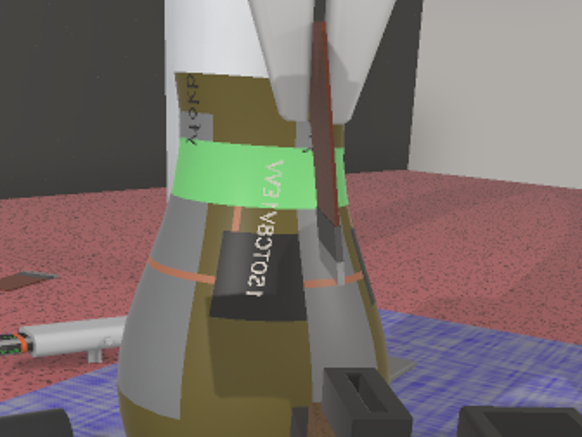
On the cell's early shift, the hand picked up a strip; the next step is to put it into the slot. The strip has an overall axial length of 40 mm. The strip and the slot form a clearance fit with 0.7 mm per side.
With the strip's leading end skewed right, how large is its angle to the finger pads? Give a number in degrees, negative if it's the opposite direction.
8

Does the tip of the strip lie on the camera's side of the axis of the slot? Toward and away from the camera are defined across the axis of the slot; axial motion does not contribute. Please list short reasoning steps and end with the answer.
Leading end at x=331, y=271, slot at x=365, y=391
Gap along the axis ≈ 17.5 mm
Pushed straight in, it lands at x=326, y=364
Its miss has a component of 24.4 px away from the camera
Scale that way ≈ 1.7 px/mm
Offset = 24.4 / 1.7 = 14.4 mm
=> No

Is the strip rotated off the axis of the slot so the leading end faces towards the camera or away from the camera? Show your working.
If it were straight, the strip would be seen about 79° from end-on
It's seen about 74° from end-on
Its upper end leans 79 - 74 = 5° towards the camera, so its leading end points away from the camera
=> Away

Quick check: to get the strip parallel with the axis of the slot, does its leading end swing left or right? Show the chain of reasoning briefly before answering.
Leading end at x=331, y=271
30 mm back along its center line: x=318, y=92
If it were straight, that would be at x=342, y=91
The difference has a component of 23.3 px left
At about 6.03 px/mm, that's 23.3 / 6.03 = 3.9 mm
Its upper end leans asin(3.9 / 30) = 7° that way, so its leading end points right
=> Left

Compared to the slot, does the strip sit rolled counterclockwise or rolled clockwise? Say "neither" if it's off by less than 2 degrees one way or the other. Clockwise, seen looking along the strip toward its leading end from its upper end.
neither

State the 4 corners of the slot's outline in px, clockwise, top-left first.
x=346, y=373, x=360, y=373, x=386, y=411, x=370, y=411
